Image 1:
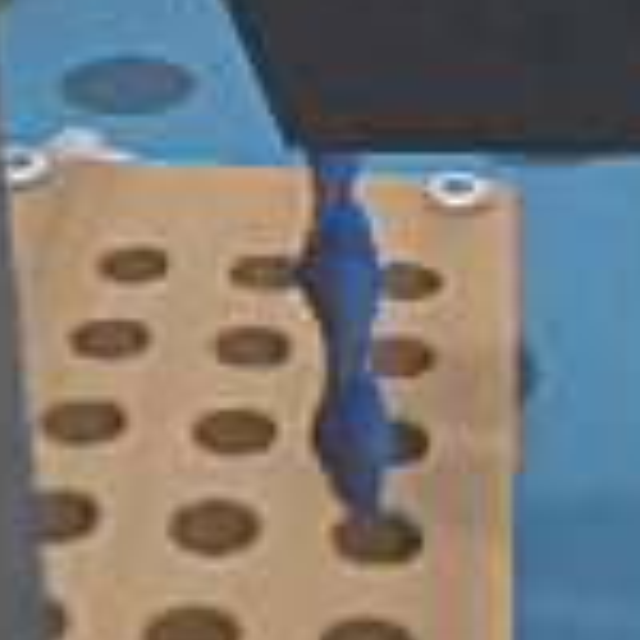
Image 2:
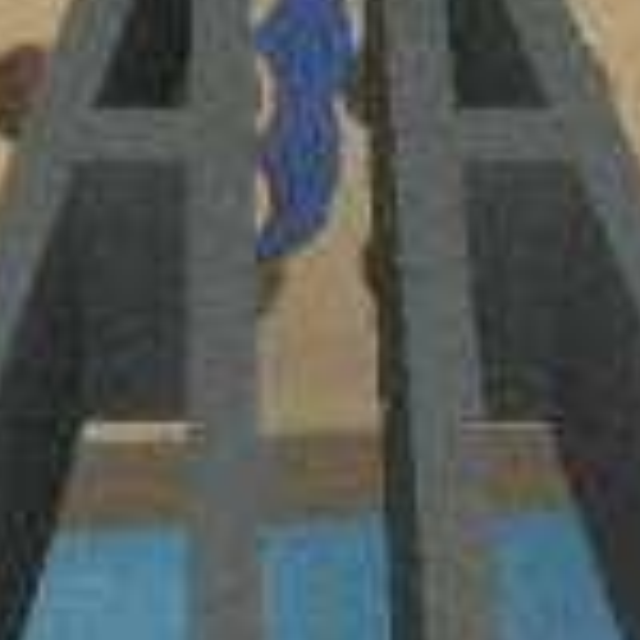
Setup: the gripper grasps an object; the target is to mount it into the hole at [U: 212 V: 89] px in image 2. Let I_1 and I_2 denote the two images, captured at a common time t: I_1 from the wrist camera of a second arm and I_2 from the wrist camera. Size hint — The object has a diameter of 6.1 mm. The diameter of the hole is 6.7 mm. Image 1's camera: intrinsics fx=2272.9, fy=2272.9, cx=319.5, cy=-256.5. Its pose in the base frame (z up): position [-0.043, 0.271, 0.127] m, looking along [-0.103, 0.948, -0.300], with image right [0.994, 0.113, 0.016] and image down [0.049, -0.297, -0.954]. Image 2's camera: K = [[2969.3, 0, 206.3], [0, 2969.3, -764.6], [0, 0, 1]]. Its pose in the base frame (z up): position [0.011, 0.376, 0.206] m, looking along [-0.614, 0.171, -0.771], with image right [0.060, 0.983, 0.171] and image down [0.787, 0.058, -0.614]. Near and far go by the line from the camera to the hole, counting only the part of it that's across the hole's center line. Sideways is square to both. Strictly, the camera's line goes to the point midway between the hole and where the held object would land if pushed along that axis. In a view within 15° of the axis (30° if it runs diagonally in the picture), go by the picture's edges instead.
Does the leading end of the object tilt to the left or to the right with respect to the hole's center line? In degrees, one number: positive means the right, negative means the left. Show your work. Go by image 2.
Leading end at (289, 232)
30 mm back along its center line: (300, 17)
If it were straight, that would be at (392, 42)
The difference has a component of 93.9 px to the left
At about 17.98 px/mm, that's 93.9 / 17.98 = 5.2 mm
Its rear end leans asin(5.2 / 30) = 10° that way, so its leading end points to the right
Answer: 10

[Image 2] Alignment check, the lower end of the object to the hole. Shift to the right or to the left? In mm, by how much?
left, 8.5 mm

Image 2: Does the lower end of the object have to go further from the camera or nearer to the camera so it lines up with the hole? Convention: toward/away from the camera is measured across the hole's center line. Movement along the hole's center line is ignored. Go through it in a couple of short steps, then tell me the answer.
Image 2: leading end at (289, 232), hole at (212, 89)
Image 1: leading end at (352, 490), hole at (214, 523)
Let g be the gap along the axis, d the offset away from image 2's camera, and s the offset to the right in image 2
s ≈ 8.5 mm
In image 2 it looks -6.0 mm out along the axis: 0.41 g + 0.91 d - 0.05 s = -6.0
In image 1 it looks 2.2 mm out along the axis: 0.8 g + 0.36 d + 0.47 s = 2.2
Solving: g = 0.6 mm, d = -6.4 mm
Answer: further
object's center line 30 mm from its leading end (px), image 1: (329, 168)
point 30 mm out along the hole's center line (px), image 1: (215, 159)
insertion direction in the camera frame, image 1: [-0.02, 0.95, 0.30]
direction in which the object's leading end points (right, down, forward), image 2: [0.00, 0.66, 0.75]
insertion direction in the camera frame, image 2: [-0.17, 0.61, 0.77]
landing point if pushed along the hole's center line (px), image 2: (287, 236)
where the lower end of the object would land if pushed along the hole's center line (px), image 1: (352, 499)
